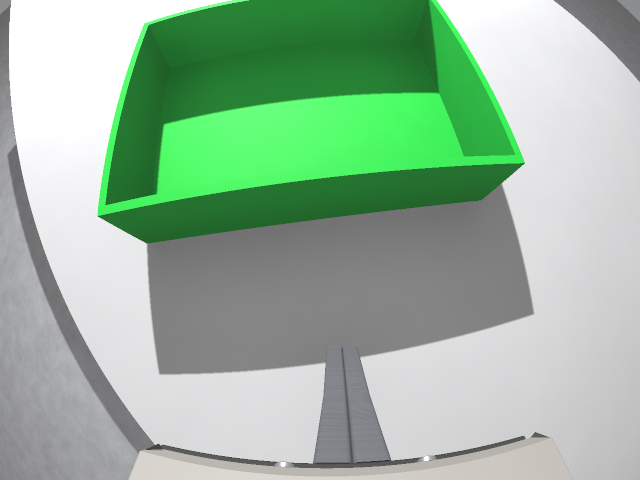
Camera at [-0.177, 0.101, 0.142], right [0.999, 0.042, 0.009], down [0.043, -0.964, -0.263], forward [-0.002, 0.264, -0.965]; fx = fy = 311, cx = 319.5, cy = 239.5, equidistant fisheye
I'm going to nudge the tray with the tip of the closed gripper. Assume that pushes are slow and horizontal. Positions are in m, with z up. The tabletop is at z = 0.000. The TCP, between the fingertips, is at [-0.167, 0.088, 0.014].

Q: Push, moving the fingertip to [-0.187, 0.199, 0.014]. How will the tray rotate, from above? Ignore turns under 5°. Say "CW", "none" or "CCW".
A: none

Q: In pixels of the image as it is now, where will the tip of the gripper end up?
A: [305, 118]
